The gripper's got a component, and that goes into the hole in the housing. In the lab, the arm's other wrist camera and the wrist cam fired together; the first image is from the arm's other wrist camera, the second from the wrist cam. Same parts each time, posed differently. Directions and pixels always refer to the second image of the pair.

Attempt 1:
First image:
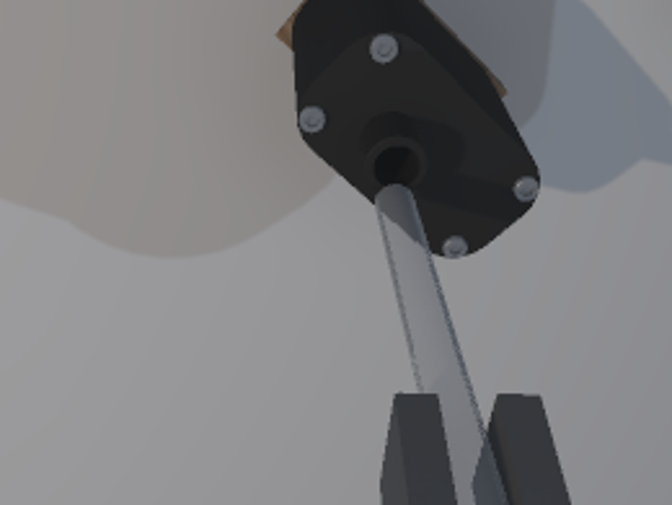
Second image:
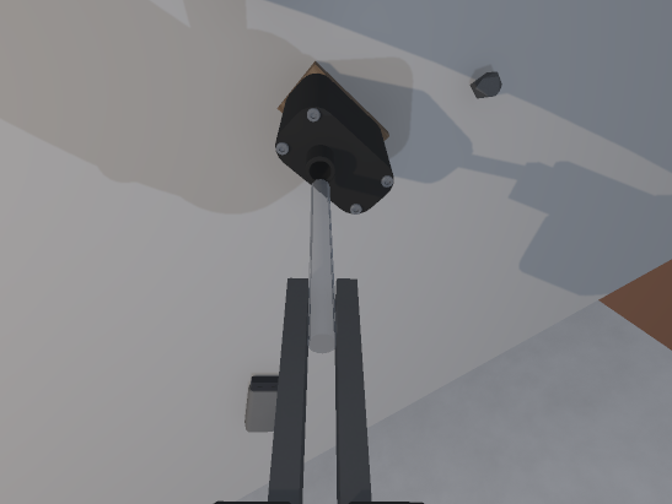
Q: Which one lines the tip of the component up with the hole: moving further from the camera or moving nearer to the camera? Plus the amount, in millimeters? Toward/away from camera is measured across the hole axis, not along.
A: nearer, 7.8 mm

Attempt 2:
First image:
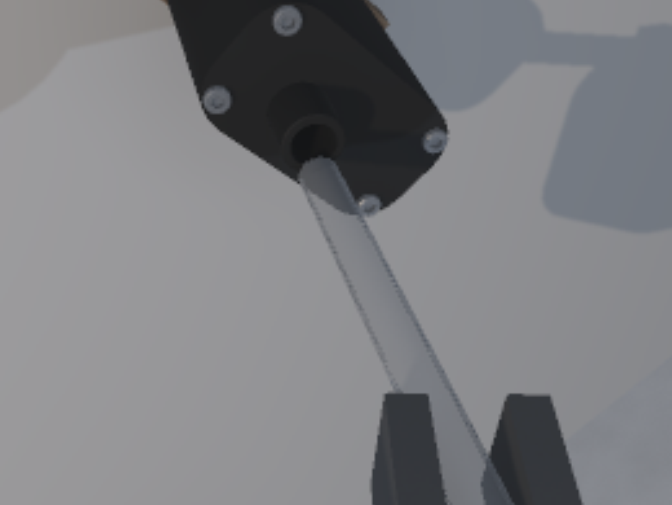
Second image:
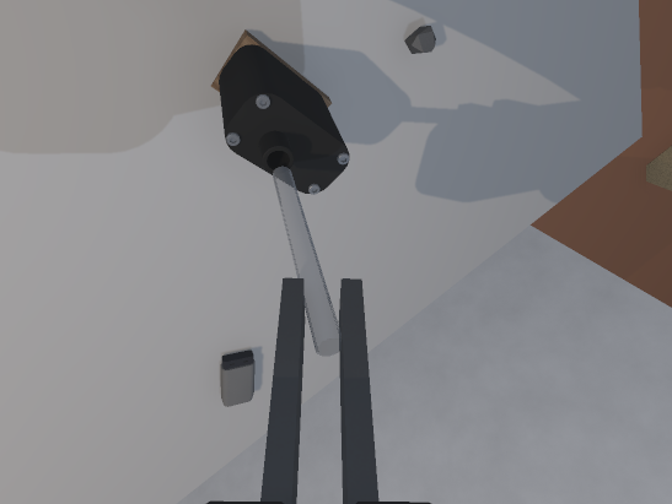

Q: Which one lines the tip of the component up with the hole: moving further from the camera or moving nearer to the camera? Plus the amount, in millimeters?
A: nearer, 7.1 mm

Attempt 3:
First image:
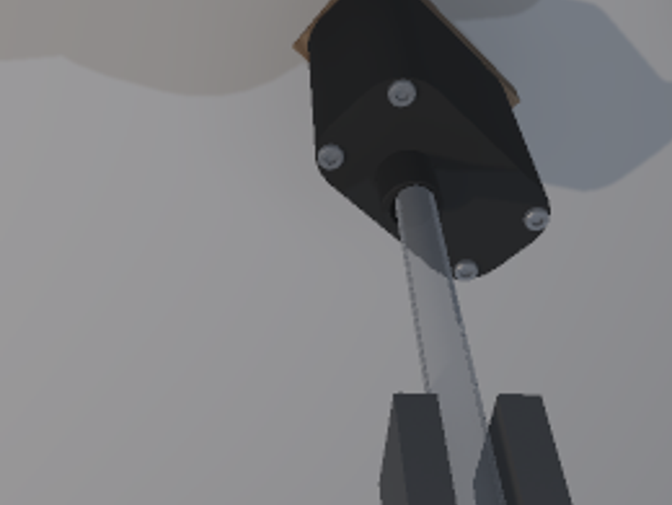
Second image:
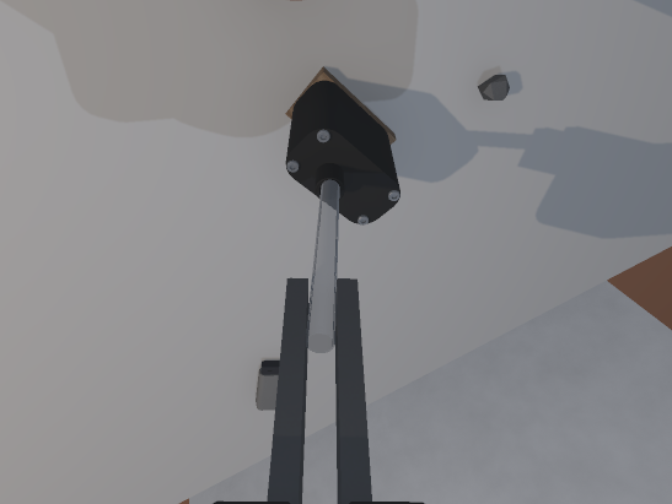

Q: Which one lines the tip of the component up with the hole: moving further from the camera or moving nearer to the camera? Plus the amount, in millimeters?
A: further, 2.3 mm
